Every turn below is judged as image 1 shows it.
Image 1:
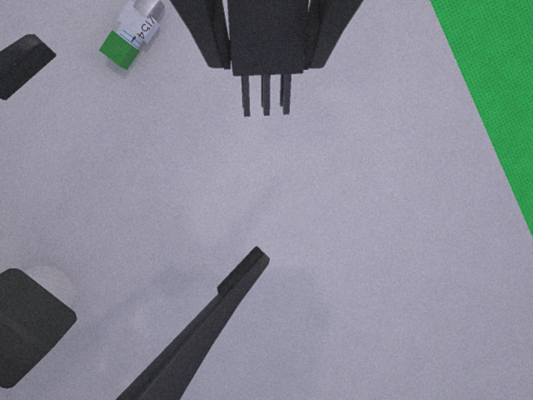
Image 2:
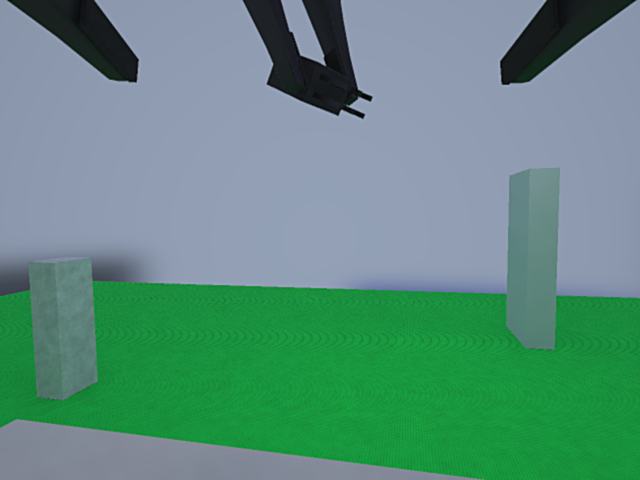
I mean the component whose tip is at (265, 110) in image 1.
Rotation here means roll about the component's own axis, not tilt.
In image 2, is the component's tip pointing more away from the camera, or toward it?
Toward
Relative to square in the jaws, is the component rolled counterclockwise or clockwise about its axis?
Counterclockwise
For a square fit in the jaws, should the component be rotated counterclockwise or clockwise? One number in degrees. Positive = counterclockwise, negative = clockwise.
-7.4
